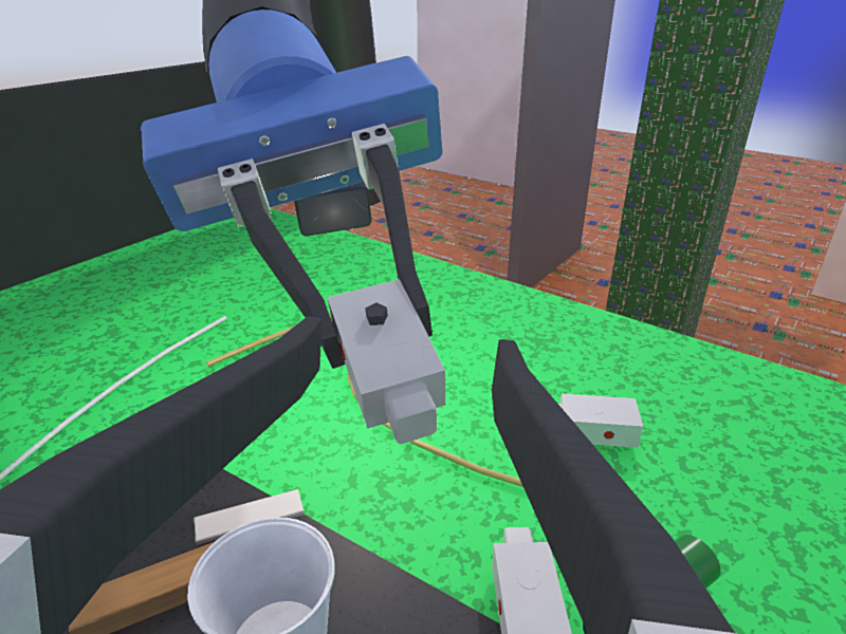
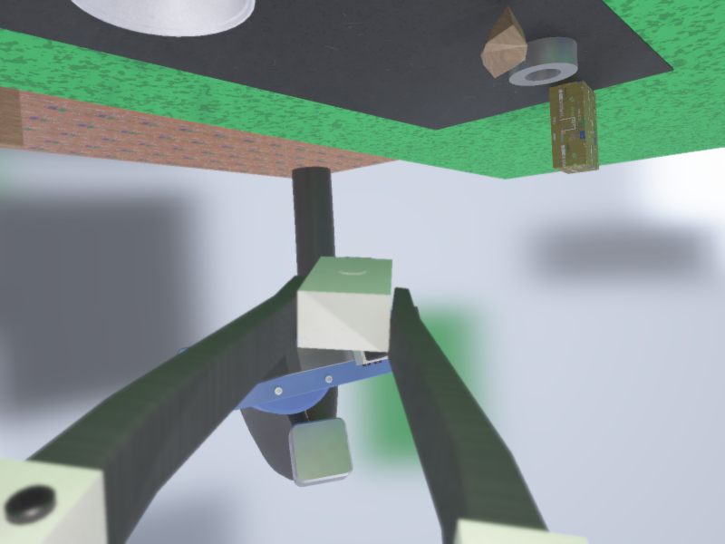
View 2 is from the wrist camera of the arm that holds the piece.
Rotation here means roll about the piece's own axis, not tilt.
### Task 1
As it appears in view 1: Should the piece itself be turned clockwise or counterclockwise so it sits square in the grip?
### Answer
counterclockwise
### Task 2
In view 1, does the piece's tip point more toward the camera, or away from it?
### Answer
toward
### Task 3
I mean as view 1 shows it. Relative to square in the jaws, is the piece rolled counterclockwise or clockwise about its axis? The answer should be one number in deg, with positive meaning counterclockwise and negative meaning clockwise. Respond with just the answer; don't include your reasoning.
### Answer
-4
